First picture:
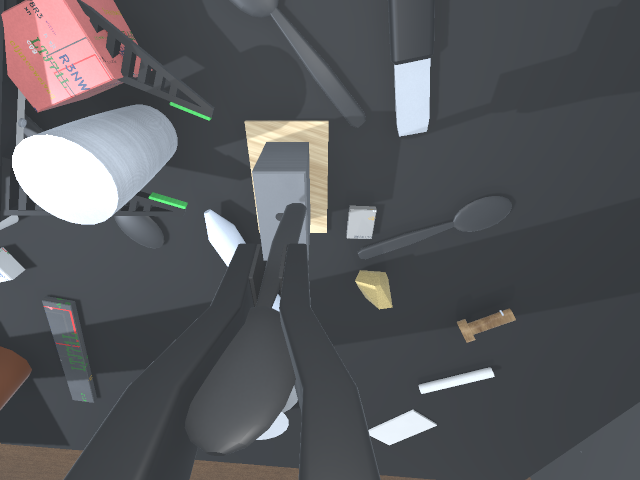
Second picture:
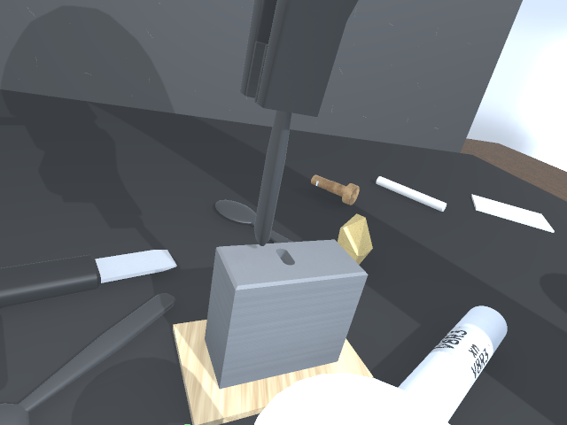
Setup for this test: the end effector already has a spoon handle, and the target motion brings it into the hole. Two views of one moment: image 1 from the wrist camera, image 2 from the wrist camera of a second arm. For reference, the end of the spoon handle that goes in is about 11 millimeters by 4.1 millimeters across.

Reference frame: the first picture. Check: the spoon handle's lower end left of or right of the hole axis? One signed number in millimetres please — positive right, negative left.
4.8
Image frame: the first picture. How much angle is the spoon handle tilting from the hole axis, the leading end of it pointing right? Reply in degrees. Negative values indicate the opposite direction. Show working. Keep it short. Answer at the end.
Leading end at [297, 205]
50 mm back along its center line: [279, 260]
If it were straight, that would be at [289, 265]
The difference has a component of 11.0 px left
At about 2.59 px/mm, that's 11.0 / 2.59 = 4.2 mm
Its rear end leans asin(4.2 / 50) = 5° that way, so its leading end points right
Final answer: 5
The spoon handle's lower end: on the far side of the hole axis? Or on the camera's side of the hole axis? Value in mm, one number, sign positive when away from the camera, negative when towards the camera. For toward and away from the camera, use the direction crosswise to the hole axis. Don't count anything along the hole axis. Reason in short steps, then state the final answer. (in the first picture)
The first picture: leading end at [297, 205], hole at [286, 217]
The second picture: leading end at [260, 241], hole at [285, 256]
Let g be the gap along the axis, d the offset away from the first picture's camera, and s the offset to the right in the first picture
s ≈ 4.8 mm
In the first picture it looks -7.1 mm out along the axis: 0.51 g + 0.86 d - 0.02 s = -7.1
In the second picture it looks 3.8 mm out along the axis: 0.85 g + 0.18 d + 0.5 s = 3.8
Solving: g = 3.9 mm, d = -10.4 mm
Final answer: -10.4
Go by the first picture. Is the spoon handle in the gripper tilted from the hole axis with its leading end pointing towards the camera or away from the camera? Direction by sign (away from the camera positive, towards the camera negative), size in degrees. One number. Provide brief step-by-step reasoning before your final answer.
If it were straight, the spoon handle would be seen about 28° from end-on
It's seen about 27° from end-on
Its rear end leans 28 - 27 = 1° towards the camera, so its leading end points away from the camera
Final answer: 1
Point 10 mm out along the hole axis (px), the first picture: [284, 226]
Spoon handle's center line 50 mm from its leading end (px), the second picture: [281, 123]
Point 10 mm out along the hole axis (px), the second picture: [290, 235]
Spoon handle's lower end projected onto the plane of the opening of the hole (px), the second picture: [258, 249]
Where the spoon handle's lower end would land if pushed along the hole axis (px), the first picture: [297, 201]
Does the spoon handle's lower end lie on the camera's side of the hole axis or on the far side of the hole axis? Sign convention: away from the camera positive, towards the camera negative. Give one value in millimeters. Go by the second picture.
1.5
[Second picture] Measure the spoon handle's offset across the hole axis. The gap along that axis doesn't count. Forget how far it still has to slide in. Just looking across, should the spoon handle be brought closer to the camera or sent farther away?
closer
